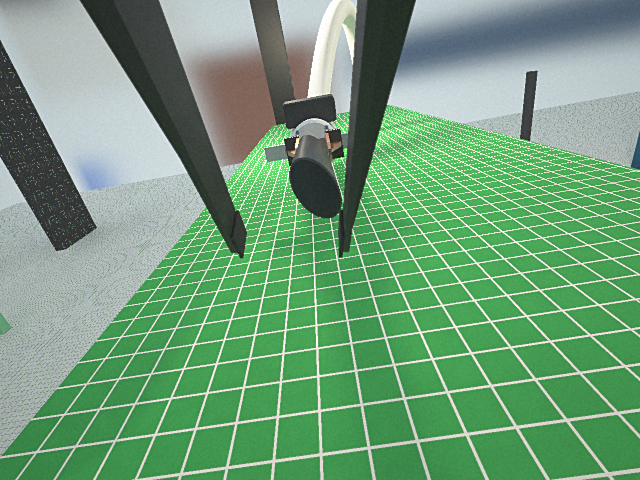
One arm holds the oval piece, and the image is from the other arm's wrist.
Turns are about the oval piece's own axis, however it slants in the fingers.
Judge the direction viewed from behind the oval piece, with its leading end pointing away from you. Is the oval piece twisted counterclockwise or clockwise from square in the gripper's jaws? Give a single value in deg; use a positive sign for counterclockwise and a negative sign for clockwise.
-24.7

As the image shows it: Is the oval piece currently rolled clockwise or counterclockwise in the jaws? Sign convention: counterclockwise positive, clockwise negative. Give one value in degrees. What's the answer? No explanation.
+24.7

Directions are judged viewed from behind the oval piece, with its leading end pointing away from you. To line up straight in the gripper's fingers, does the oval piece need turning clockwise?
No

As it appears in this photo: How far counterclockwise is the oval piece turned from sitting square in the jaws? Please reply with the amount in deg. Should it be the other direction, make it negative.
+24.7
